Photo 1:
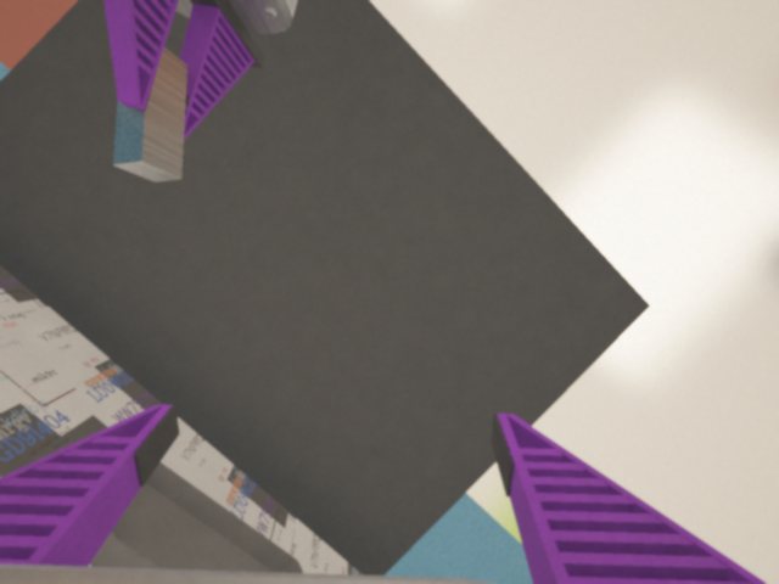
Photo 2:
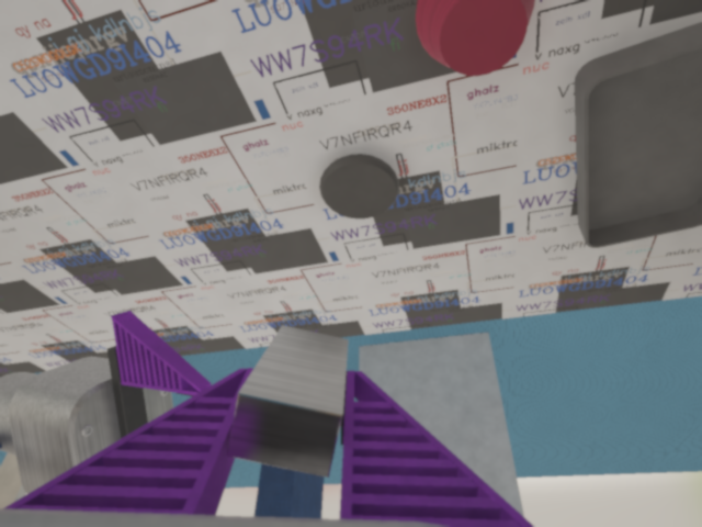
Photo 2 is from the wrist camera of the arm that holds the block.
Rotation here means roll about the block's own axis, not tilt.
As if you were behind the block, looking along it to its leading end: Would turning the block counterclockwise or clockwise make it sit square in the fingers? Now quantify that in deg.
11° counterclockwise
